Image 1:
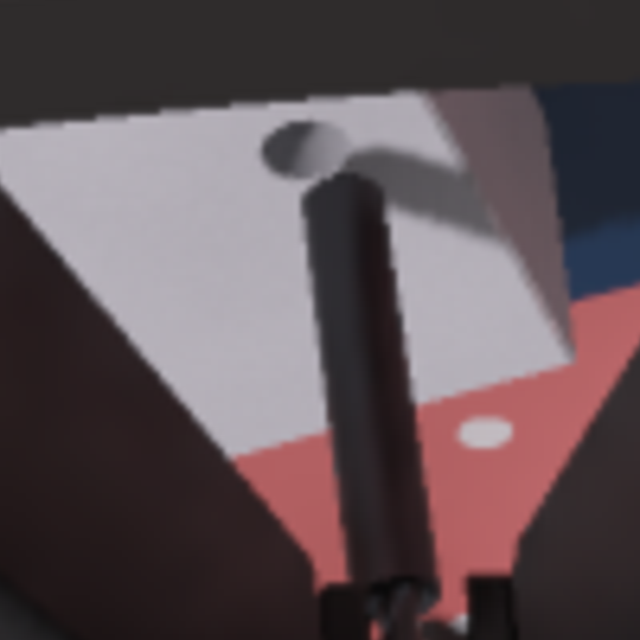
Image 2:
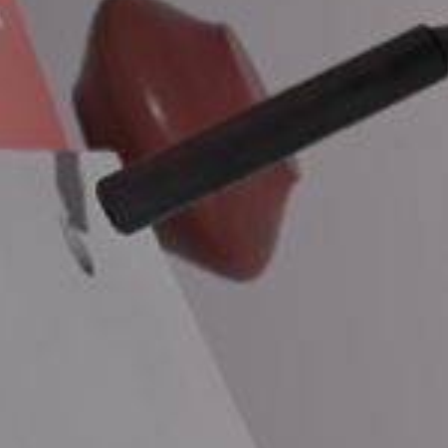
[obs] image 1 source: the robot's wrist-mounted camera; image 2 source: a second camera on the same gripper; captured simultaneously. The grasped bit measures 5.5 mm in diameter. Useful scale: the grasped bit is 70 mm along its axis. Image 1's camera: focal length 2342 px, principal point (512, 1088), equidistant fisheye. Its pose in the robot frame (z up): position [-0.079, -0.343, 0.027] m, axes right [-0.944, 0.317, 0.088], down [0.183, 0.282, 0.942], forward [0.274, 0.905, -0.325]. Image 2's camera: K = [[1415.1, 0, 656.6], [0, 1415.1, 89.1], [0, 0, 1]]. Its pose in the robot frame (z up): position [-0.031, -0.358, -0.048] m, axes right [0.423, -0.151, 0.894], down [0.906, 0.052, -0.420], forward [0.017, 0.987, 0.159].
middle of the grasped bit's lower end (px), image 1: (341, 193)
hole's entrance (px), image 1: (307, 151)
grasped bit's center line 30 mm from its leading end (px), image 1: (394, 586)
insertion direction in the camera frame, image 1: [-0.09, -0.94, 0.32]
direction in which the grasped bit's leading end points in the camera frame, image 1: [-0.14, -0.95, 0.28]
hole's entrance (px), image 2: (77, 243)
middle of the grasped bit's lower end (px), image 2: (107, 210)
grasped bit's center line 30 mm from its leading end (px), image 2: (426, 54)
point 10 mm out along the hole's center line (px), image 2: (190, 191)
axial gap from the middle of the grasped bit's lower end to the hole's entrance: 2.9 mm
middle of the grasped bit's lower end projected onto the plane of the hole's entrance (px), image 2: (75, 225)
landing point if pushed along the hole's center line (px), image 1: (339, 161)
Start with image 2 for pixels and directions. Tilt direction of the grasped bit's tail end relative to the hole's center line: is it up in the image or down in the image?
up
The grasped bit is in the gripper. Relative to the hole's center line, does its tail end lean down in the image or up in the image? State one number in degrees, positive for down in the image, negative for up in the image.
-1.7
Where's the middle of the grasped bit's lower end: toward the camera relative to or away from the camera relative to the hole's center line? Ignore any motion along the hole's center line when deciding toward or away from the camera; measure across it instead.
away
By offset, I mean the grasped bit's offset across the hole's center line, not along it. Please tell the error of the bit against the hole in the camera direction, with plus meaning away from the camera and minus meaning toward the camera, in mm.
+1.9 mm
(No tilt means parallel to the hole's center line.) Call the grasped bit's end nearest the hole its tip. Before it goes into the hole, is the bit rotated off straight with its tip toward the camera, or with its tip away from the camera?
It's rotated with its tip toward the camera.
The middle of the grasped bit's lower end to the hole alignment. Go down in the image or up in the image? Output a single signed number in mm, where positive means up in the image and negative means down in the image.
-1.4
